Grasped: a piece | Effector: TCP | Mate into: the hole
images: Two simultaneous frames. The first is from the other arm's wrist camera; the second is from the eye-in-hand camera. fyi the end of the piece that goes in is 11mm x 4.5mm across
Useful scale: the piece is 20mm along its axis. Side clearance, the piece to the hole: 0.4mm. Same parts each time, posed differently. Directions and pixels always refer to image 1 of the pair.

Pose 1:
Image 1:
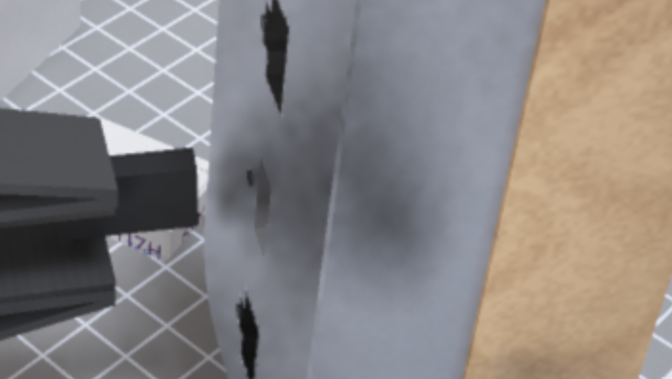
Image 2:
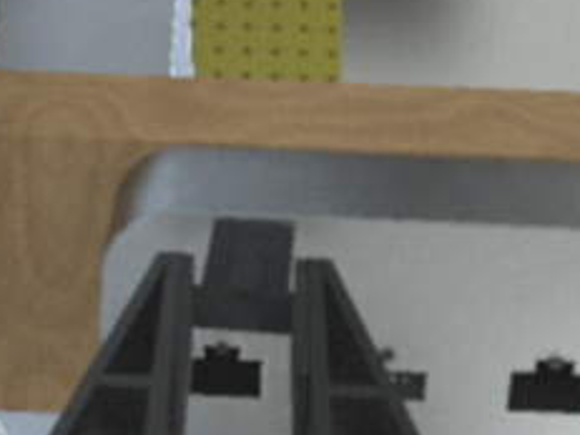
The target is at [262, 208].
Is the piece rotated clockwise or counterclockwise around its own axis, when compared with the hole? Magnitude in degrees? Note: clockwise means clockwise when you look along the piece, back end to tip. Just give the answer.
0°

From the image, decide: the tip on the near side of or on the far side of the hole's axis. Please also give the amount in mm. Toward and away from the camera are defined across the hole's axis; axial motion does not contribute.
32.0 mm to the far side

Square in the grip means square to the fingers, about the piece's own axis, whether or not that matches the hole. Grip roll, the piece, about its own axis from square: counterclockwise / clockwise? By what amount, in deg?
0°
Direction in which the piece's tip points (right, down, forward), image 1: [0.99, -0.10, 0.08]

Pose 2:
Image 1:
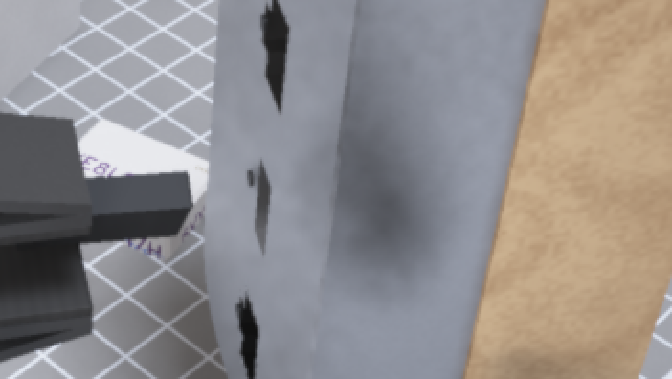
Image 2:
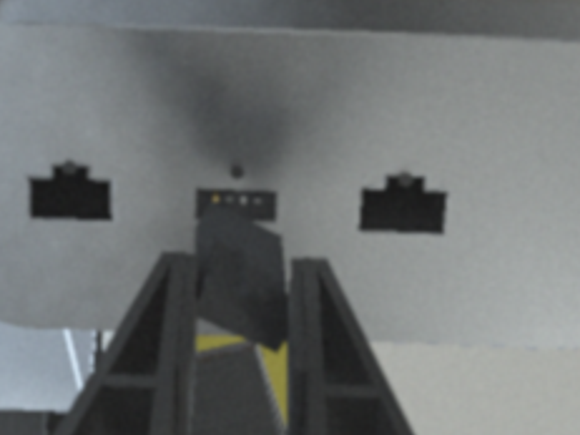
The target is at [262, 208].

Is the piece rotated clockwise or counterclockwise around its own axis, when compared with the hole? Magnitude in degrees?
28° clockwise

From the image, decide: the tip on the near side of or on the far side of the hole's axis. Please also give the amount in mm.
1.0 mm to the far side

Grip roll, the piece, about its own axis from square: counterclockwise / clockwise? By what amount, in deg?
28° clockwise
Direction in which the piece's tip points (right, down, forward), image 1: [0.98, -0.06, 0.20]

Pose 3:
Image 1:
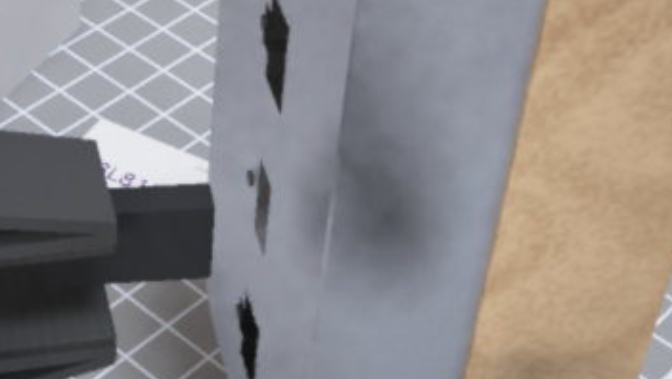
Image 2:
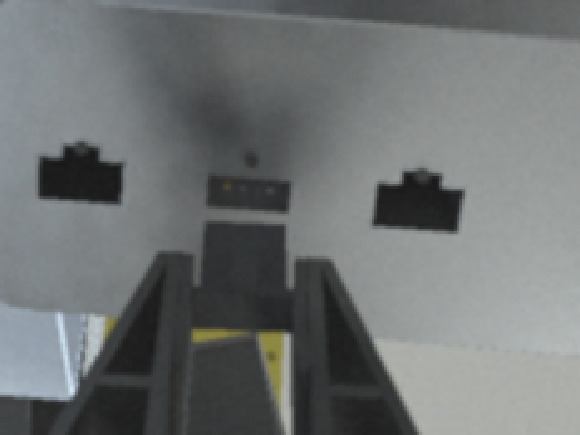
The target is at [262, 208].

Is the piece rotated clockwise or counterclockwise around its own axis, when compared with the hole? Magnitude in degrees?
3° counterclockwise

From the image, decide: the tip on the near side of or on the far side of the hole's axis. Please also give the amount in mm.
1.6 mm to the near side

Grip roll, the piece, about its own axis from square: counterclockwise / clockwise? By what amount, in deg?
0°
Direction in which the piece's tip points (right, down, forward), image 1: [0.99, -0.04, 0.11]

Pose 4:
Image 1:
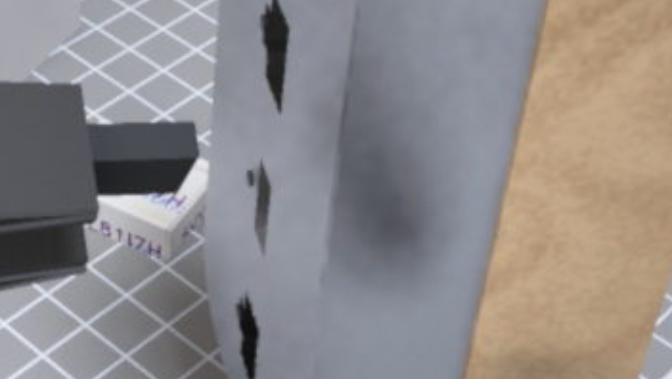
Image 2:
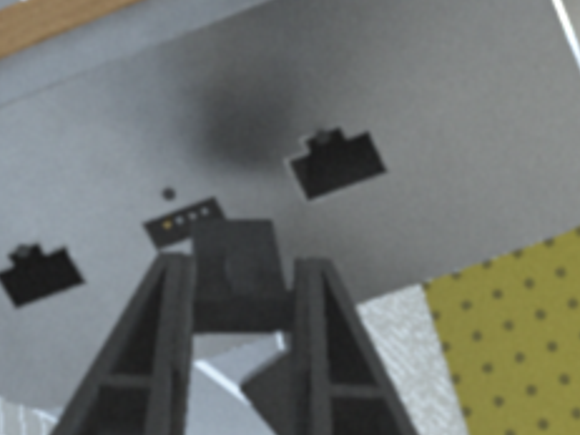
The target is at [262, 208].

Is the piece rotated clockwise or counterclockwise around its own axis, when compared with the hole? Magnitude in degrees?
26° clockwise

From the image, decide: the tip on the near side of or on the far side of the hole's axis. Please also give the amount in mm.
4.7 mm to the near side

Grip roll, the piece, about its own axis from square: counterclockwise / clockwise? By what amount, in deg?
0°
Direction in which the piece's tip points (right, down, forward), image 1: [0.97, -0.02, 0.25]

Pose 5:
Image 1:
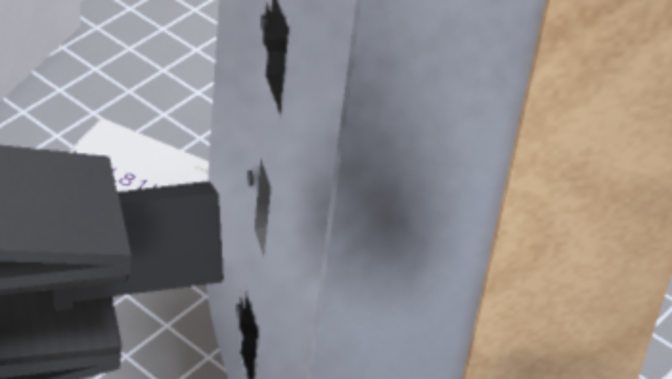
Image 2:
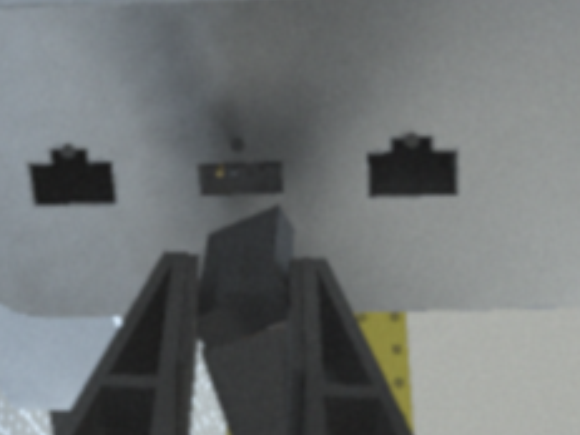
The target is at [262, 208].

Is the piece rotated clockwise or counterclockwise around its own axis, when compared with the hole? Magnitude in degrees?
24° counterclockwise

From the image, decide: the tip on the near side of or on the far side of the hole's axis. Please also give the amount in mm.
4.1 mm to the near side

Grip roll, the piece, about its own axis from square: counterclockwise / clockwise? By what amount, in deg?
30° counterclockwise
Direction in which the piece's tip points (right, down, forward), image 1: [0.98, -0.10, 0.17]

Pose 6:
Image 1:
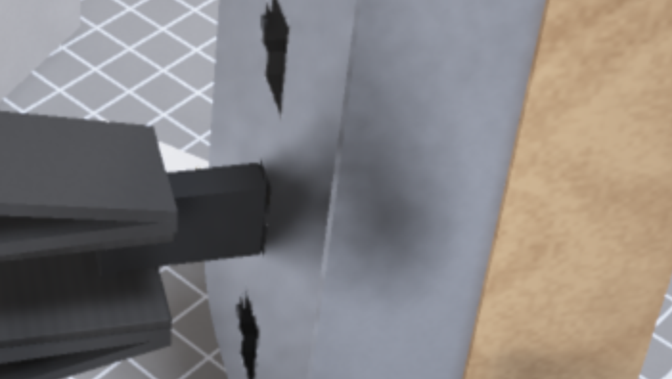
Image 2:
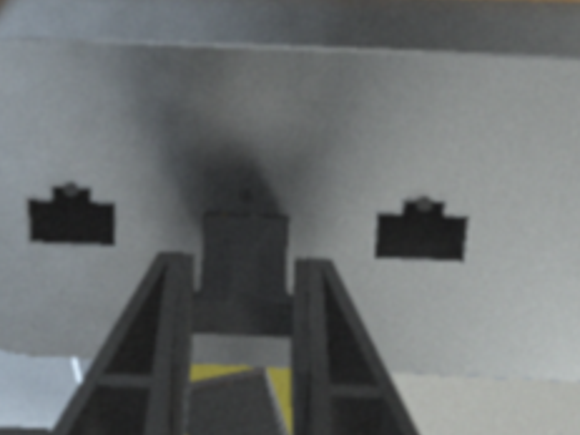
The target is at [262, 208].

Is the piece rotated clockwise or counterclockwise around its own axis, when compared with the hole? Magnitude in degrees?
0°

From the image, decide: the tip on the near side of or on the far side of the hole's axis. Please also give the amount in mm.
0.0 mm

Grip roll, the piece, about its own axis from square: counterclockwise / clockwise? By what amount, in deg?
0°
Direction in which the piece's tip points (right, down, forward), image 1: [0.98, -0.09, 0.18]
